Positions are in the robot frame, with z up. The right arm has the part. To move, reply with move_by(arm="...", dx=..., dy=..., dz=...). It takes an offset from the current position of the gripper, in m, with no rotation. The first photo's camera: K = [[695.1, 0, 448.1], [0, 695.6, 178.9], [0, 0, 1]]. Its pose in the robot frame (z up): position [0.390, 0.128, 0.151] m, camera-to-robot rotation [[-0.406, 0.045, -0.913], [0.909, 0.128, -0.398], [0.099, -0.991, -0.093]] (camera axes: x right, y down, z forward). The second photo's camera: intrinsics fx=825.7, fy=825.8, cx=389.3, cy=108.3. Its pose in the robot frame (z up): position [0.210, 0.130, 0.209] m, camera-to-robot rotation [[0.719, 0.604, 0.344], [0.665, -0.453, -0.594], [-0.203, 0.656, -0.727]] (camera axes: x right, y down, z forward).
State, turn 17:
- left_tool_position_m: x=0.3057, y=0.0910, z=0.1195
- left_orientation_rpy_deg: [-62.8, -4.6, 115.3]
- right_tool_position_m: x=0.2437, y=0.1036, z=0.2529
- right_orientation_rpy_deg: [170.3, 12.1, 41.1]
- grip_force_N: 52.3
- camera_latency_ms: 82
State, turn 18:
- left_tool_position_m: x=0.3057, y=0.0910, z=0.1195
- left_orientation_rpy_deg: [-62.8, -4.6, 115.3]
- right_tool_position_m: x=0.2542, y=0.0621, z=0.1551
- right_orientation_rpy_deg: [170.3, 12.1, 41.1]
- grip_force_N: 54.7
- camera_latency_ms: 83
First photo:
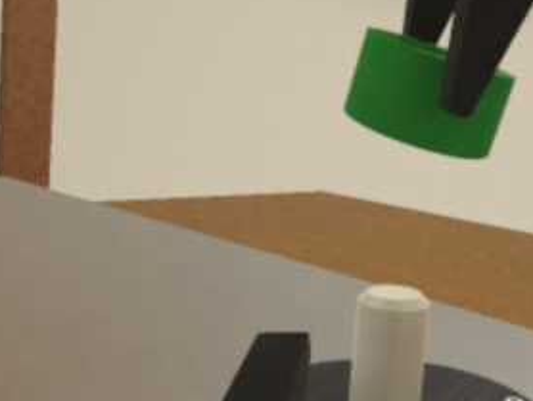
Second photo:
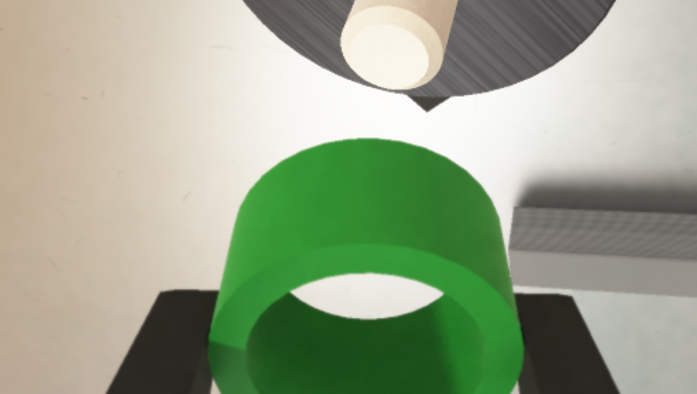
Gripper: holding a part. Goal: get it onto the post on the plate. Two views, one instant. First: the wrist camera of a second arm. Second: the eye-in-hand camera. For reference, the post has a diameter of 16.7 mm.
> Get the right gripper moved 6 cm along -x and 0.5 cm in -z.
move_by(arm="right", dx=-0.0600, dy=0.0000, dz=-0.0050)
